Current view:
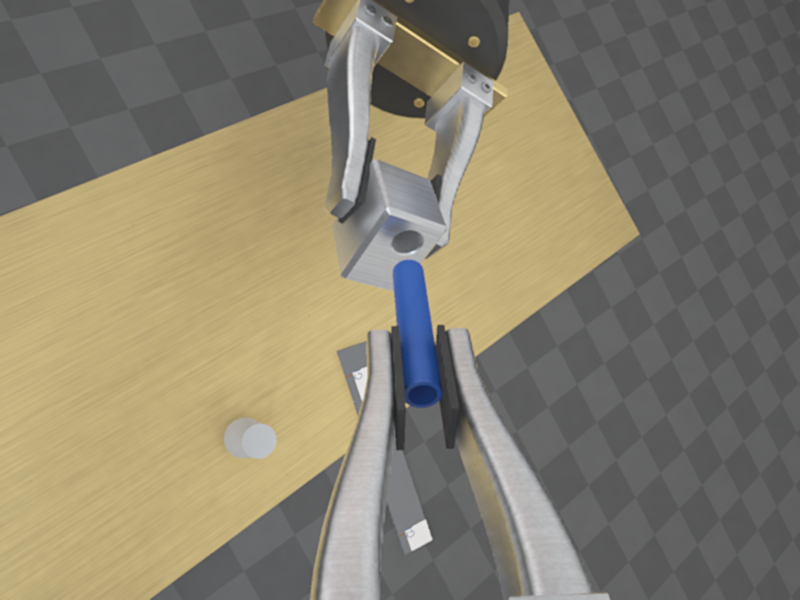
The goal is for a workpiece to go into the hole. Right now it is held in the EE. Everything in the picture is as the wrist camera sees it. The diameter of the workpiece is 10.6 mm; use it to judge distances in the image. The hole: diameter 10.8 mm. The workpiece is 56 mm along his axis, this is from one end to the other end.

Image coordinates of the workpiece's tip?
(408, 272)

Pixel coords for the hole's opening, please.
(407, 242)

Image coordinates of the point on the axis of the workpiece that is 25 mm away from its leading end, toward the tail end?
(413, 320)

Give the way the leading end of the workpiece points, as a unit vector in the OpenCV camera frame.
[-0.05, -0.61, 0.79]

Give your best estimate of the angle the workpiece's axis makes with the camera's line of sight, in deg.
35.3°

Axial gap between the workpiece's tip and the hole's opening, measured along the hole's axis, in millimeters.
10.6 mm

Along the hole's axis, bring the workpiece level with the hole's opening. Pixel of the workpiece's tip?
(401, 250)

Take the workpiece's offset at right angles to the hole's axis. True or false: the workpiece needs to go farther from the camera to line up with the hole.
False

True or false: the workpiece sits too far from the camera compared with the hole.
True

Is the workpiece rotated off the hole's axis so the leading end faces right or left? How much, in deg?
Right, 5.2°

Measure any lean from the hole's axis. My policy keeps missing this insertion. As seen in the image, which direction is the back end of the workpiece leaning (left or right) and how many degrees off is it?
Left, 5.2 degrees

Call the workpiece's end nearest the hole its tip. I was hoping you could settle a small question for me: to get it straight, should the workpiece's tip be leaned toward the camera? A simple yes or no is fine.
Yes
